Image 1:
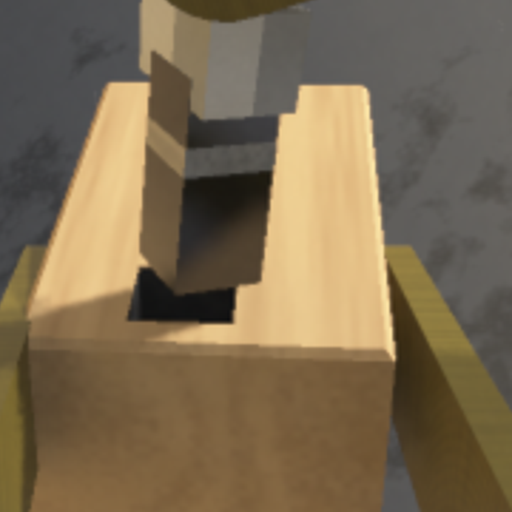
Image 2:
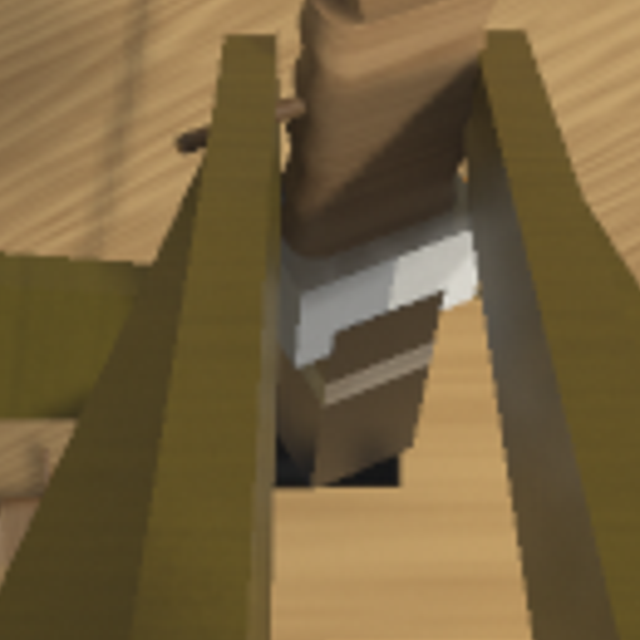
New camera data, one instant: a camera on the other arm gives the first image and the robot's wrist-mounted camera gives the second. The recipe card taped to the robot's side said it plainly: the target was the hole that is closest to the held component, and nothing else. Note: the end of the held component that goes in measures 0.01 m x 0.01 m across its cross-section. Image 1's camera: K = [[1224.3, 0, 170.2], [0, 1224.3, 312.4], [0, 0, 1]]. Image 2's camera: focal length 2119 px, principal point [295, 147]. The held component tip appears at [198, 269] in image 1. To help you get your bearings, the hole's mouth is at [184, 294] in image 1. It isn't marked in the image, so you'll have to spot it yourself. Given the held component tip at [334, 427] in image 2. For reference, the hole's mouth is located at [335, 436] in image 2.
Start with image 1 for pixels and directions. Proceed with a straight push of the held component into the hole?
No. Swing the held component's rear end 5 deg to the left and 5 deg nearer to the camera, pivoting on its leading end. Roll it 28 deg clockwise, as seen from its rear end. Move the held component 2 mm to the left. Then slide it straight in.

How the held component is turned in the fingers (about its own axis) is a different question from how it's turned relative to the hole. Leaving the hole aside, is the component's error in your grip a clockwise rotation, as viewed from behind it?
No

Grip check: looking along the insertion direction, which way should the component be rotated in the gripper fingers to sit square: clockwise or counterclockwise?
Clockwise

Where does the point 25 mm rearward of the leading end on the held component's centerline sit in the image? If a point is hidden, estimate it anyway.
[219, 42]

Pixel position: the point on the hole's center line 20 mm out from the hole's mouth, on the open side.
[181, 125]

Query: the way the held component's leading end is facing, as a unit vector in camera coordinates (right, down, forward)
[-0.07, 0.88, 0.47]

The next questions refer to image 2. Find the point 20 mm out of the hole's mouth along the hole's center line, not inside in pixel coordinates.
[334, 284]

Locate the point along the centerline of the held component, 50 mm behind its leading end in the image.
[395, 26]

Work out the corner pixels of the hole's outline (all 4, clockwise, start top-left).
[271, 387], [397, 385], [402, 487], [270, 489]

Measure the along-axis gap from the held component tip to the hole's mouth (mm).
3 mm

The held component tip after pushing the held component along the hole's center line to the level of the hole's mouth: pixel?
[334, 450]

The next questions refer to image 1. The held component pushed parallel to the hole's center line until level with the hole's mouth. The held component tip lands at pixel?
[199, 295]

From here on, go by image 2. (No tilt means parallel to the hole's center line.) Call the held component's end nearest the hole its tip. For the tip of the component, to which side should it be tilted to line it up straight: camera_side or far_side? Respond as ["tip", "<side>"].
["tip", "camera_side"]

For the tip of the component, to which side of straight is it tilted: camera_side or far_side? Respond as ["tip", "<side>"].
["tip", "far_side"]

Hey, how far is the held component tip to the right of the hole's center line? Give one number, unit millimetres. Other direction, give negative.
0

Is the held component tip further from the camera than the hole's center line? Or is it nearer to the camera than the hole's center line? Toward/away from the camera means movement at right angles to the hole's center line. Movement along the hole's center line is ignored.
Nearer
